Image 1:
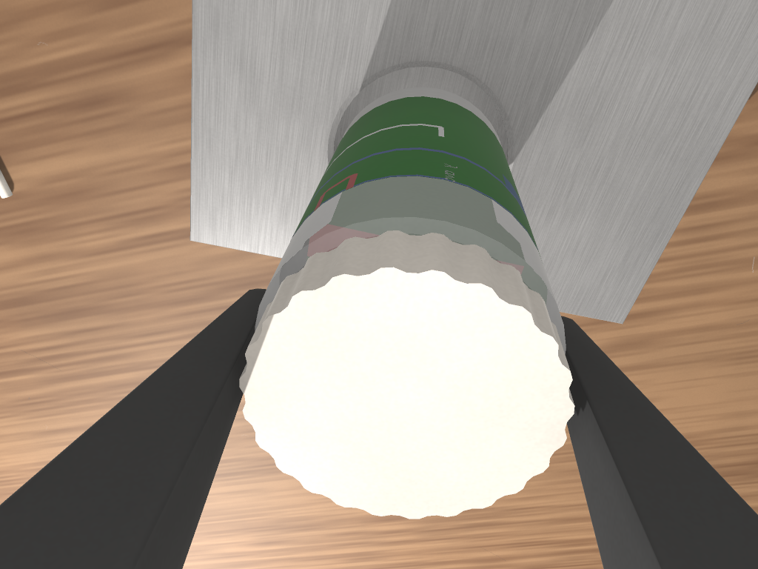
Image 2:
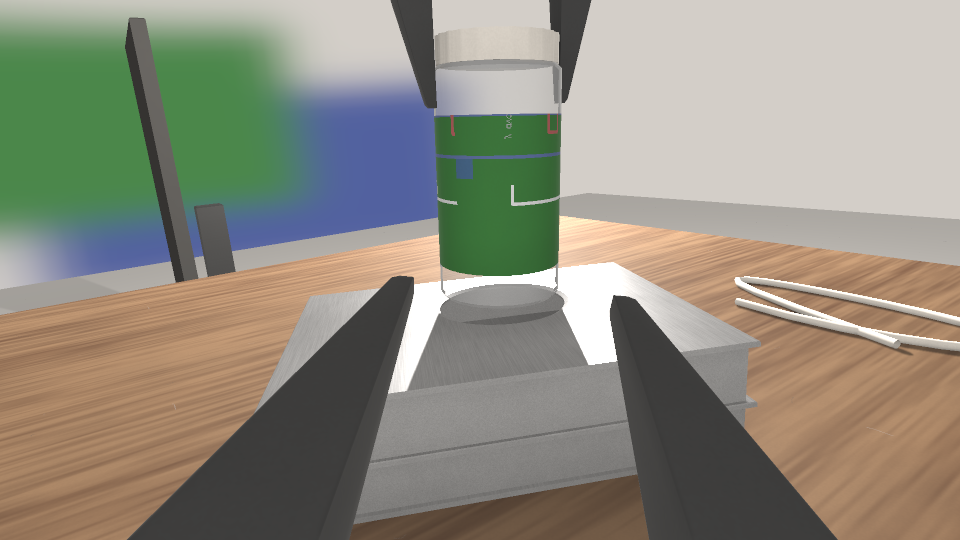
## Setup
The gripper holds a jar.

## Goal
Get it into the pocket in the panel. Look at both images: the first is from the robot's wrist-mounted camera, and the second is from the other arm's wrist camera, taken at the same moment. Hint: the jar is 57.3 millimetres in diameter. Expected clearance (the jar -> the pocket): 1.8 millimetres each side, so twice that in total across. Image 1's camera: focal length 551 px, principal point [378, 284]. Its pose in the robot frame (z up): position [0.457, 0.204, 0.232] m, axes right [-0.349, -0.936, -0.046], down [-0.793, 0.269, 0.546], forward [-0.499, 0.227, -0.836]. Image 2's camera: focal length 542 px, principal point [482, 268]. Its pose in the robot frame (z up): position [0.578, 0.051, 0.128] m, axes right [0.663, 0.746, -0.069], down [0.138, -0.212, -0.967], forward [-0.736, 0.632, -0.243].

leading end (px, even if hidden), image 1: [419, 172]
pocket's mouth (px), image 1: [420, 159]
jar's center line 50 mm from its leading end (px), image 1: [414, 235]
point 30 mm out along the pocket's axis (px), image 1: [421, 194]
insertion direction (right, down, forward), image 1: [0.05, -0.55, 0.84]
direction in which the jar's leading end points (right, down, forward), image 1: [0.09, -0.51, 0.85]
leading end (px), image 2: [499, 290]
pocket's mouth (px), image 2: [501, 301]
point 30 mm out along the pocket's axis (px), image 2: [497, 241]
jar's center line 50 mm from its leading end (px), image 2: [498, 188]
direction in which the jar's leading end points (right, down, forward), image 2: [0.02, 0.96, 0.26]
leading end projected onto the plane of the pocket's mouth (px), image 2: [499, 300]
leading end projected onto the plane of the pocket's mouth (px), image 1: [419, 167]

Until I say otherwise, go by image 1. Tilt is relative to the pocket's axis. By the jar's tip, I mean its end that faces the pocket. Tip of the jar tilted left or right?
Right

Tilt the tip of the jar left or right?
Left

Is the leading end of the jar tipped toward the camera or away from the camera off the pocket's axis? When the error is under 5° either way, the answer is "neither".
neither

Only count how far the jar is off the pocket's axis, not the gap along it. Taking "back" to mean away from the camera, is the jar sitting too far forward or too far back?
too far back

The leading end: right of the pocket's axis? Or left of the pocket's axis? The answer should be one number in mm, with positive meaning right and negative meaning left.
0

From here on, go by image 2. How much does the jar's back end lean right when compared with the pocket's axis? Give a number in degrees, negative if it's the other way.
3
